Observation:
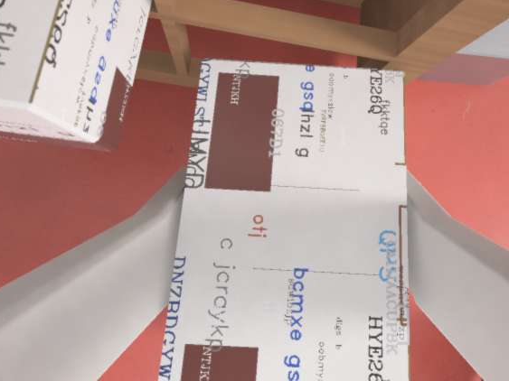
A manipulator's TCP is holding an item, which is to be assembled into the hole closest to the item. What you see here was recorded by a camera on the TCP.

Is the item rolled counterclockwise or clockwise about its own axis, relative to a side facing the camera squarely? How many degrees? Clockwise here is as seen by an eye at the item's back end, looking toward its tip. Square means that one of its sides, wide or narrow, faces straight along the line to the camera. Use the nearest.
0°
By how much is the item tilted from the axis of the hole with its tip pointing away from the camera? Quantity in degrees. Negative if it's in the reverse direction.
2
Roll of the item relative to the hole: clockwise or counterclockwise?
counterclockwise
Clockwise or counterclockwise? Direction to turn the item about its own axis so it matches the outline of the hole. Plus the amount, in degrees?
clockwise, 10°
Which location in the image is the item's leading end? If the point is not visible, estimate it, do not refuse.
[302, 88]
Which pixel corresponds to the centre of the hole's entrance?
[276, 69]
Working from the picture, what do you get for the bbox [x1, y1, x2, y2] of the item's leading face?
[205, 58, 401, 111]
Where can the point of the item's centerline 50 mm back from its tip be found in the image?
[292, 256]
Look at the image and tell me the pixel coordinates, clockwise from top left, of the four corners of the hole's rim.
[174, 21], [390, 61], [343, 101], [188, 76]
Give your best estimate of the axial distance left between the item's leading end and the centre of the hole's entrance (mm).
4.5 mm
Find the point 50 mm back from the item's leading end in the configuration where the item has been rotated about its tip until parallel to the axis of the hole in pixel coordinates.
[283, 255]
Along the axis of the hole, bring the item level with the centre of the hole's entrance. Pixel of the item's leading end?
[303, 75]
